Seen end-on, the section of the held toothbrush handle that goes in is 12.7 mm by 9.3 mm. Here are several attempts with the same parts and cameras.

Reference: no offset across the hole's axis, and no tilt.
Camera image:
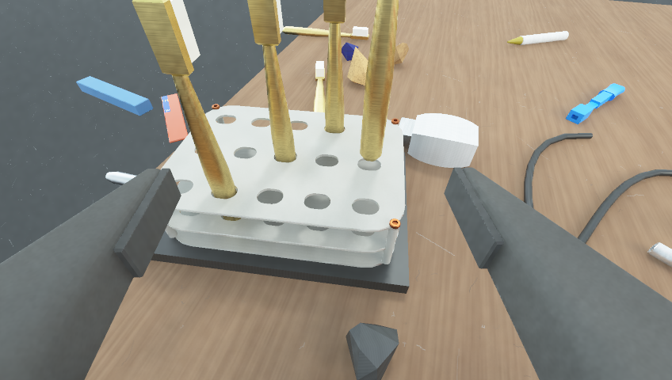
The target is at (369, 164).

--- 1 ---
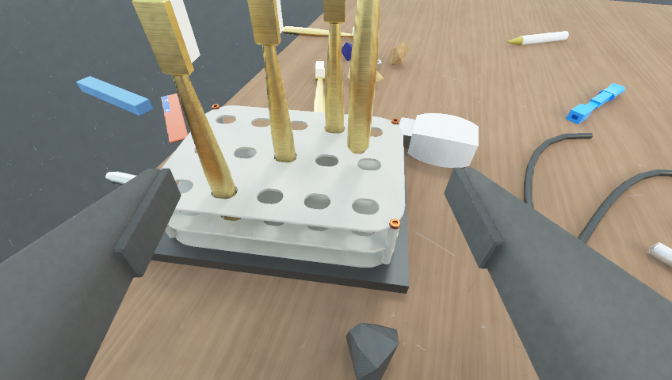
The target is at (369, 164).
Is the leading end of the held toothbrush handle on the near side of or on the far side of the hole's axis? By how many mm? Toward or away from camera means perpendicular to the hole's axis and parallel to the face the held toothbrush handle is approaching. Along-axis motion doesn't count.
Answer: 0 mm
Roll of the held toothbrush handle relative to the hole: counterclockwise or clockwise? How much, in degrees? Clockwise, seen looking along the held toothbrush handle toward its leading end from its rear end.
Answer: 5° counterclockwise
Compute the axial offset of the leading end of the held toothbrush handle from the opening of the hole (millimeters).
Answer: 9

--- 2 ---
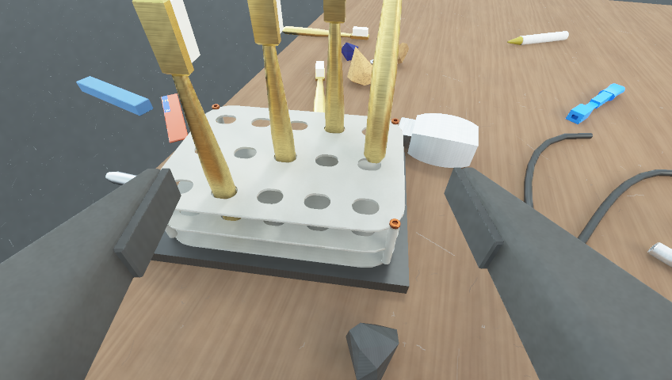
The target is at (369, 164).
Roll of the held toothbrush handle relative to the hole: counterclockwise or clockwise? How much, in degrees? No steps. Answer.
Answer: 0°
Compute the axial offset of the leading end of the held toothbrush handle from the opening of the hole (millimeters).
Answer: 3

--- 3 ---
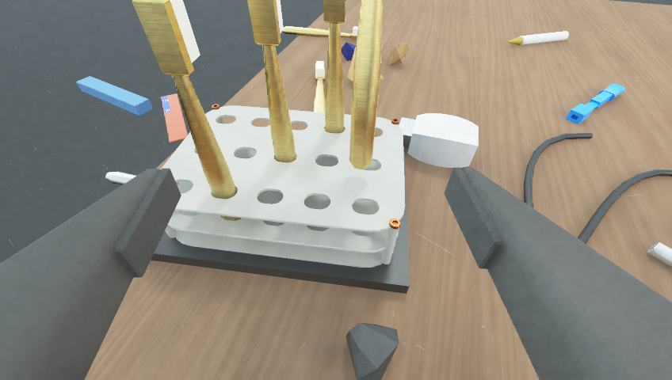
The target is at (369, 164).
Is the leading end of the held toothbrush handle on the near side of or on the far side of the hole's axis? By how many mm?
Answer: 11 mm to the near side
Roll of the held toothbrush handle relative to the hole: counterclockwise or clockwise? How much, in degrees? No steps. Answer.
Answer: 15° clockwise
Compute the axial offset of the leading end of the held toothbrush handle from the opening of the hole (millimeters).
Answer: 7

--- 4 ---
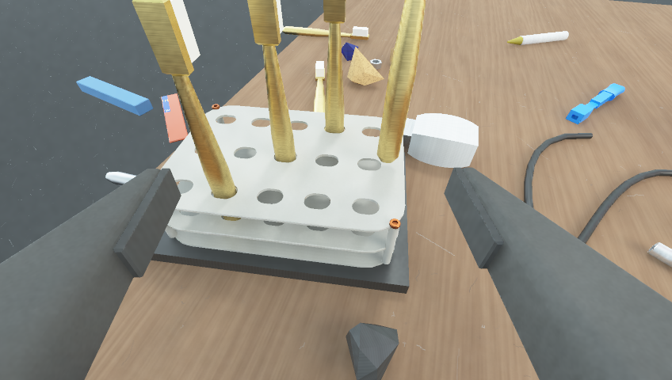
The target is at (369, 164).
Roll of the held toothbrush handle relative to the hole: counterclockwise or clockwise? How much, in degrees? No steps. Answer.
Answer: 6° counterclockwise
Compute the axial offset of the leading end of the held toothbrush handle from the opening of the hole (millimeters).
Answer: 5

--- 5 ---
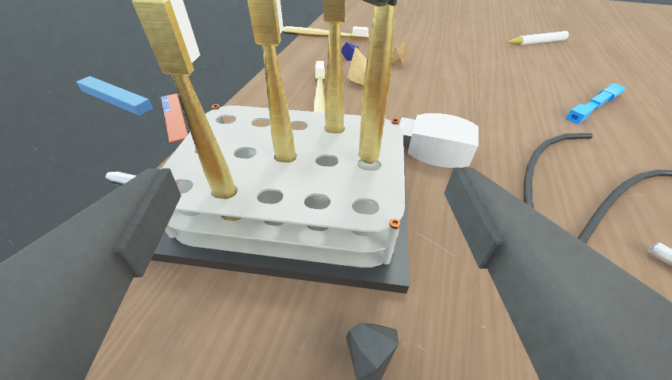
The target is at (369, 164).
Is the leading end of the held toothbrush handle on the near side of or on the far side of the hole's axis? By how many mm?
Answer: 2 mm to the far side
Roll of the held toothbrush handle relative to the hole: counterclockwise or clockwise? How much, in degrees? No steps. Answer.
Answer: 14° clockwise
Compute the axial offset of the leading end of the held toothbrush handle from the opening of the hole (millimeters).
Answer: 2

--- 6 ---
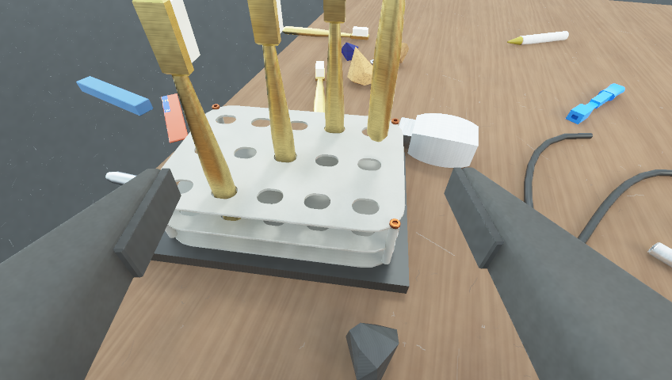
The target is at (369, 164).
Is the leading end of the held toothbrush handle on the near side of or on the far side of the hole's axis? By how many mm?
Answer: 11 mm to the far side
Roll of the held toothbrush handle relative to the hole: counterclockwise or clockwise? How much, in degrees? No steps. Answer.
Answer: 21° clockwise
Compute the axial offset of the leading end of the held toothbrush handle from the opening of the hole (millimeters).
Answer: 11
